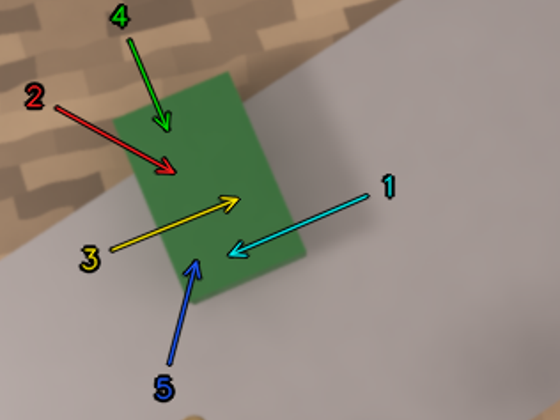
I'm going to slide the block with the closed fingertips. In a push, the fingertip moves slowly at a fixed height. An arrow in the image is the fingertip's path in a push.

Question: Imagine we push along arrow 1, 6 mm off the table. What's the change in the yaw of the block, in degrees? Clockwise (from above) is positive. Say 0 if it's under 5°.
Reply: 36
